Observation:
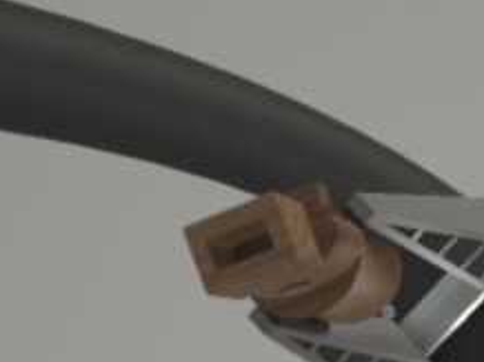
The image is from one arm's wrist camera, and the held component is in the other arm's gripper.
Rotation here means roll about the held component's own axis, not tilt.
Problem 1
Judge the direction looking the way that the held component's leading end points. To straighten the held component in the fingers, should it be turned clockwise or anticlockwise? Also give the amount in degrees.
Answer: Clockwise, 26°
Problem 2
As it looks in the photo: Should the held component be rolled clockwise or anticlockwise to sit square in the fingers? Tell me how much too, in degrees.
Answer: Anticlockwise, 26°
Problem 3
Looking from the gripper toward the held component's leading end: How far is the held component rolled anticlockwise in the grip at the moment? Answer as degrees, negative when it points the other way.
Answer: 26
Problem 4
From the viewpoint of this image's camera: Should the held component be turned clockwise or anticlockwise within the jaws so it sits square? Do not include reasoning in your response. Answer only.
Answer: Anticlockwise
